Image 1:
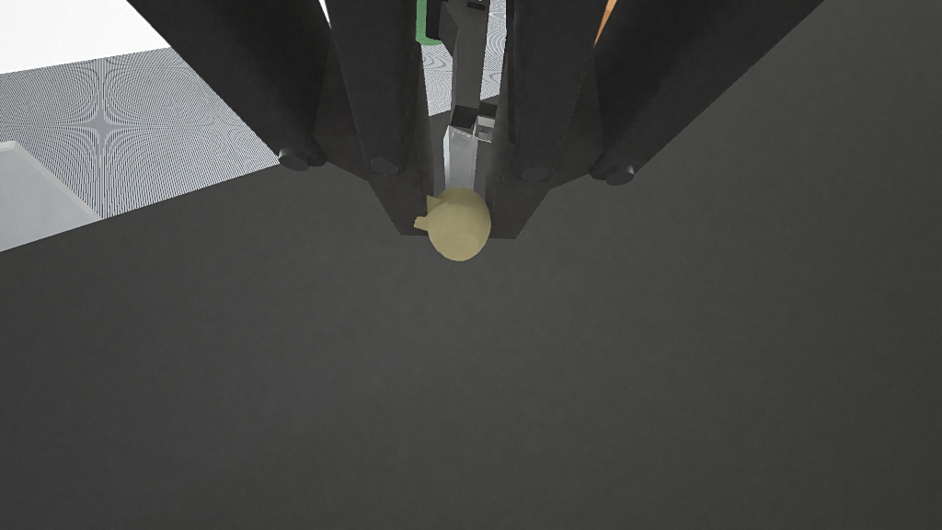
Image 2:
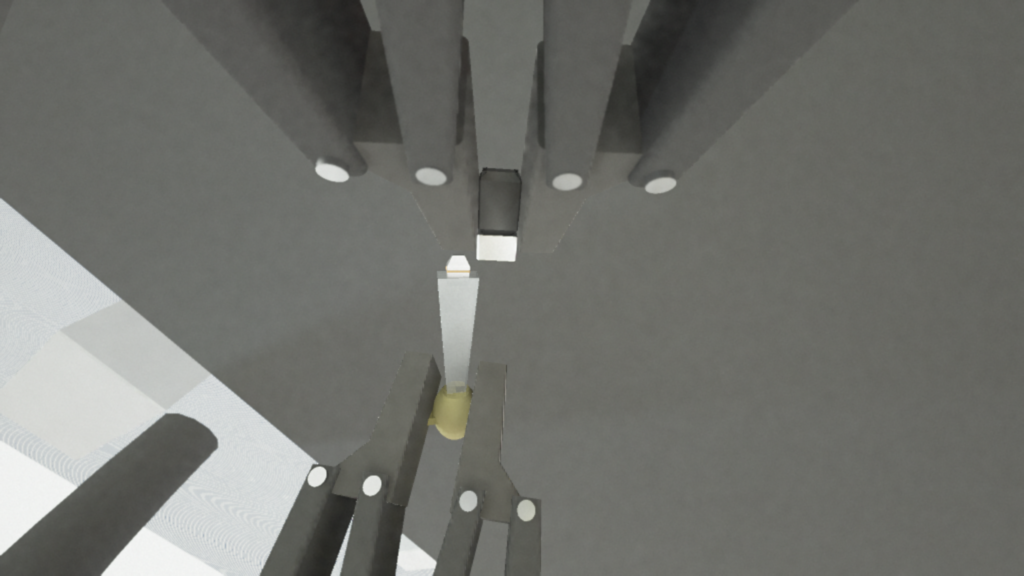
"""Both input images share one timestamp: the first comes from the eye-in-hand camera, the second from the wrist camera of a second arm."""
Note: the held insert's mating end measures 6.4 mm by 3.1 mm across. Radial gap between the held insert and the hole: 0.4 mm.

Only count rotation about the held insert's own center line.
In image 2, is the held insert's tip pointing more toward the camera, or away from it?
toward
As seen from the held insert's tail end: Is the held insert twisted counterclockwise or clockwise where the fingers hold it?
clockwise
